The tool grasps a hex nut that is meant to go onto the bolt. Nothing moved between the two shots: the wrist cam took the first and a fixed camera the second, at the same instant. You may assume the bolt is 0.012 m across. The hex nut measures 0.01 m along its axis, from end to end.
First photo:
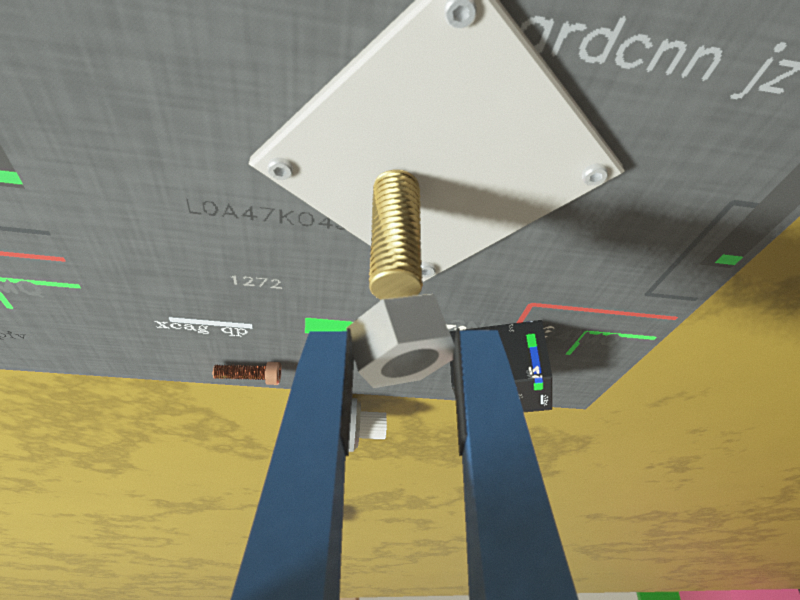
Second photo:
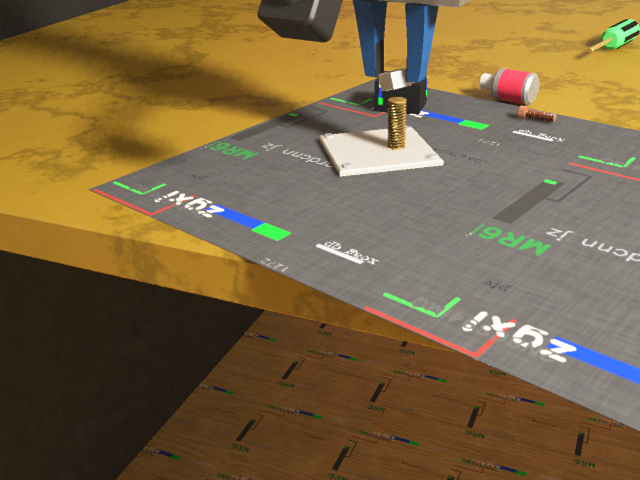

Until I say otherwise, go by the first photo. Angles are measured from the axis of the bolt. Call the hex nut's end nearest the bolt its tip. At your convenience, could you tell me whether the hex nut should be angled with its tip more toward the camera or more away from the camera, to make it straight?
Away
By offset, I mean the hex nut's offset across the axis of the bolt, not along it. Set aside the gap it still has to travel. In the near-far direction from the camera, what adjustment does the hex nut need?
Move it nearer the camera.
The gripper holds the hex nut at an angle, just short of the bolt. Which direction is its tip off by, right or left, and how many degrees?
Left, 17 degrees
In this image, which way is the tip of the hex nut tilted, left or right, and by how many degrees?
Left, 17 degrees
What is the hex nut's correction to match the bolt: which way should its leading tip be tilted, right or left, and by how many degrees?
Right, 17 degrees
